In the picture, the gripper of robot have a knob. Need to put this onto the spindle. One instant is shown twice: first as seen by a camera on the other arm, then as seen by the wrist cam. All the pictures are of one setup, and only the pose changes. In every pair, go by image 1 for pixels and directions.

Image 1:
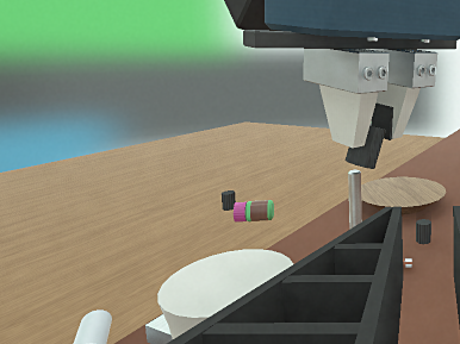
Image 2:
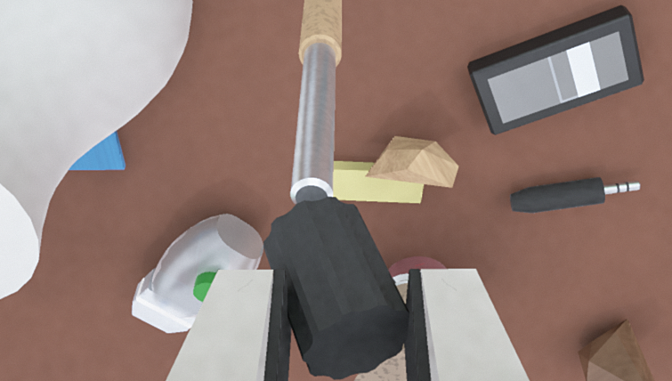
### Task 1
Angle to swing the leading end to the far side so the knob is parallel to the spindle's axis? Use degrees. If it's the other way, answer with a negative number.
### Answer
+9
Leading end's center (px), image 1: [359, 164]
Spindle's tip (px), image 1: [354, 171]
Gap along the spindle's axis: 4.0 mm

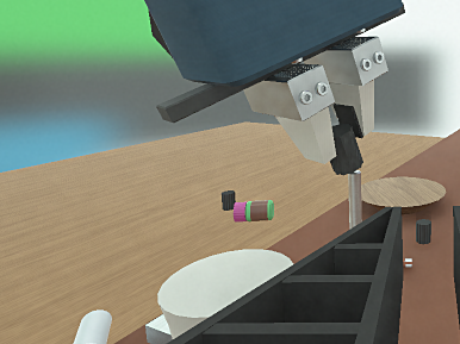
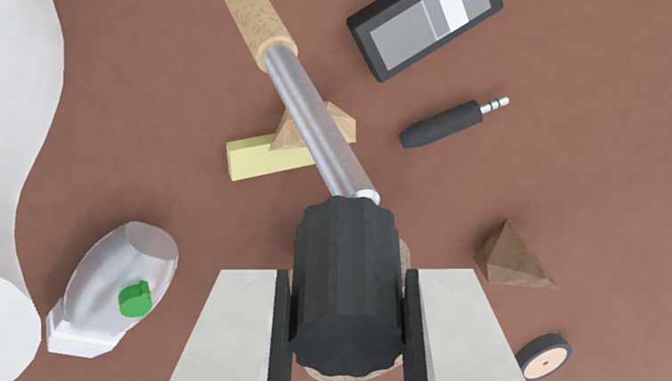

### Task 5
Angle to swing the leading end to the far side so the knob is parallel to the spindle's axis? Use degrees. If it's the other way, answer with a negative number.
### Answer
-14
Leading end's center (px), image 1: [348, 166]
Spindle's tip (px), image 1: [354, 171]
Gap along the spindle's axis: 3.3 mm
